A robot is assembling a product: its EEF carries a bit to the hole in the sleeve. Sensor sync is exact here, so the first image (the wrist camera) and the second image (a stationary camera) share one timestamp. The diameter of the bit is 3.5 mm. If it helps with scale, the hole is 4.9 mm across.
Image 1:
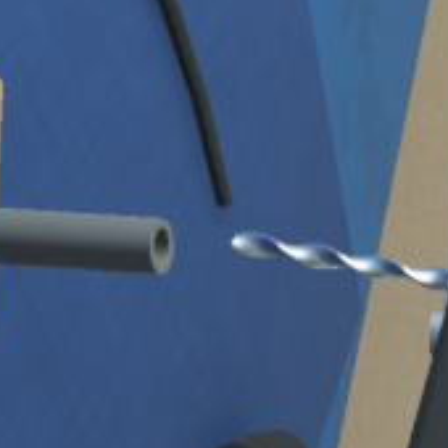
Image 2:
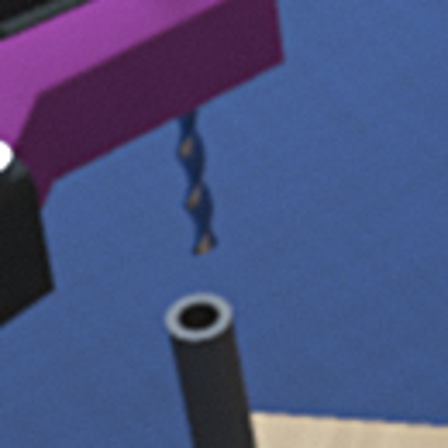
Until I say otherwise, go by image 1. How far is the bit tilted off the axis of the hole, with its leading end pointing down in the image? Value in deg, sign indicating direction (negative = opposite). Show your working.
Leading end at (236, 240)
20 mm back along its center line: (379, 267)
If it were straight, that would be at (379, 249)
The difference has a component of 18.0 px down in the image
At about 7.33 px/mm, that's 18.0 / 7.33 = 2.5 mm
Its tail end leans asin(2.5 / 20) = 7° that way, so its leading end points up in the image
Answer: -7

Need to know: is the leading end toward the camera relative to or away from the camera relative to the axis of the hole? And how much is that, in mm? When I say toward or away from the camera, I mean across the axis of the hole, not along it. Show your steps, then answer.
Image 1: leading end at (236, 240), hole at (162, 246)
Image 2: leading end at (204, 247), hole at (198, 316)
Let g be the gap along the axis, d the offset away from image 1's camera, and s the offset downward in image 1
s ≈ -1.4 mm
In image 1 it looks 9.5 mm out along the axis: 0.92 g + 0.4 d = 9.5
In image 2 it looks 2.2 mm across the axis (right is positive): 0.97 d - 0.26 s = 2.2
Solving: g = 9.5 mm, d = 1.9 mm
Answer: away, 1.9 mm

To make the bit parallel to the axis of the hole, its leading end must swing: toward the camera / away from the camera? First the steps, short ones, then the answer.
Leading end at (236, 240)
20 mm back along its center line: (379, 267)
If it were straight, that would be at (379, 249)
The difference has a component of 2.1 px away from the camera
At about 1.66 px/mm, that's 2.1 / 1.66 = 1.3 mm
Its tail end leans asin(1.3 / 20) = 4° that way, so its leading end points toward the camera
Answer: away
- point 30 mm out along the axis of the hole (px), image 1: (379, 260)
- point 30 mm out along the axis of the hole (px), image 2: (159, 122)
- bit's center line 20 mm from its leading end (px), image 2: (186, 131)
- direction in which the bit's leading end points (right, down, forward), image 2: [-0.03, 0.63, 0.78]
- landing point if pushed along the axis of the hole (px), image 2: (216, 308)
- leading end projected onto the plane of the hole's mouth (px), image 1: (168, 236)
